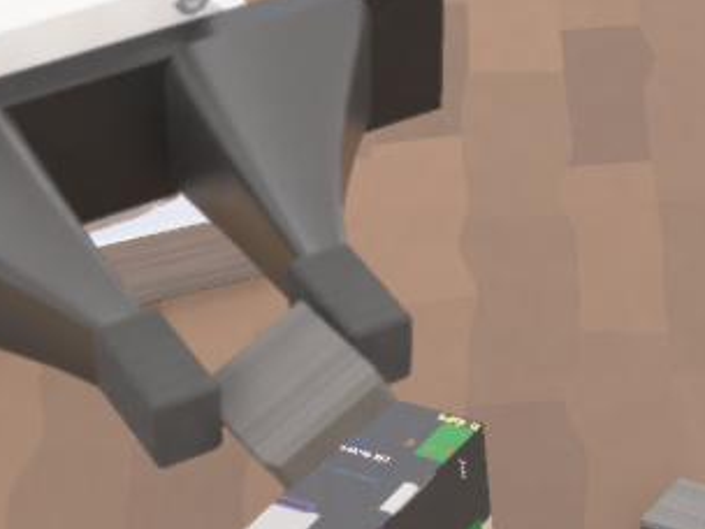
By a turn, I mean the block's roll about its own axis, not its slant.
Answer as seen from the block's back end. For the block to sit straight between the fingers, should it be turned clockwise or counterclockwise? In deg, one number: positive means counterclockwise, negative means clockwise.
+25
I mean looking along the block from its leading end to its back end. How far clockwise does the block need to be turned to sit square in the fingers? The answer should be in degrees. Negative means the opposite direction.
+25
